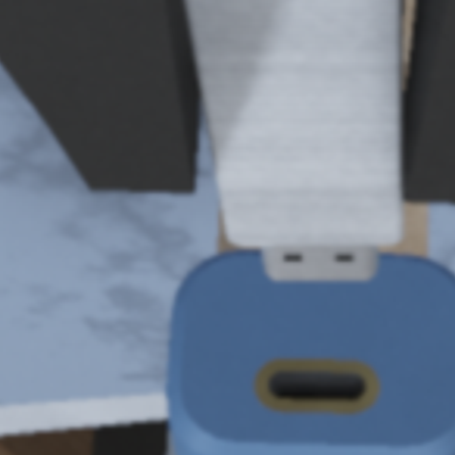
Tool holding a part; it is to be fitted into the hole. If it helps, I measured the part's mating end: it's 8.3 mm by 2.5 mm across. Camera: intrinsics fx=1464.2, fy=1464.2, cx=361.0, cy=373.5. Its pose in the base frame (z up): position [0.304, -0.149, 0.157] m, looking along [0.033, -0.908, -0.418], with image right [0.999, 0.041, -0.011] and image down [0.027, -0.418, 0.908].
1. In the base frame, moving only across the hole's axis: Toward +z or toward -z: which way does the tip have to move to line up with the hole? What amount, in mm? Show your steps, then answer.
Move to the right ≈ 0.0 mm, along [1.00, 0.00, 0.01]
Move further from the camera ≈ 0.6 mm, along [0.01, 0.00, -1.00]
z: 0.0 × 0.01 + 0.6 × -1.0 = -0.6 mm
Answer: -z, 0.6 mm

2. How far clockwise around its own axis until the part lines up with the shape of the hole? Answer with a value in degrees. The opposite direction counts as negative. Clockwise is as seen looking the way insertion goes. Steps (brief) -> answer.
Across its tip, its midline runs from [265, 268] to [377, 268]
Matched to the hole, that would run from [265, 268] to [377, 268]
So it's rolled about 0°
Answer: 0

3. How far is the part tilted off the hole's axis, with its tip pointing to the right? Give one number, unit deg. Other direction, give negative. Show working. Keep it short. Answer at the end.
Tip at [321, 268]
20 mm back along its center line: [305, 89]
If it were straight, that would be at [326, 109]
The difference has a component of 21.8 px to the left
At about 16.43 px/mm, that's 21.8 / 16.43 = 1.3 mm
Its tail end leans asin(1.3 / 20) = 4° that way, so its tip points to the right
Answer: 4

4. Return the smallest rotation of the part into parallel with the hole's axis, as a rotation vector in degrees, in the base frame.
[4, 0, -4]

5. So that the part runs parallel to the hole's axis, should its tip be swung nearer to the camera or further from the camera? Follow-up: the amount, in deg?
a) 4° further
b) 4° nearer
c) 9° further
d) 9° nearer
a

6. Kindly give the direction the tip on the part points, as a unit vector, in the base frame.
[0.07, -1.00, 0.07]

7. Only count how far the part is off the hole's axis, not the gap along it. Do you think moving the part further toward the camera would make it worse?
Yes

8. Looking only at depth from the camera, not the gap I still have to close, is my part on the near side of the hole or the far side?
It's on the near side.

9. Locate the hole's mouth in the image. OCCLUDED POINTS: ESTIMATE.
[317, 385]

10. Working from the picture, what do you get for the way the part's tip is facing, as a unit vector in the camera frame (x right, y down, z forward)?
[0.02, 0.48, 0.88]

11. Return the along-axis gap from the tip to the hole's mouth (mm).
22.3 mm

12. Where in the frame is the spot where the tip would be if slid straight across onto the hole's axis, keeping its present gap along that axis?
[321, 260]

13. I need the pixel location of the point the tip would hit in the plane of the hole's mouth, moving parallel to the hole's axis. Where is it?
[317, 392]
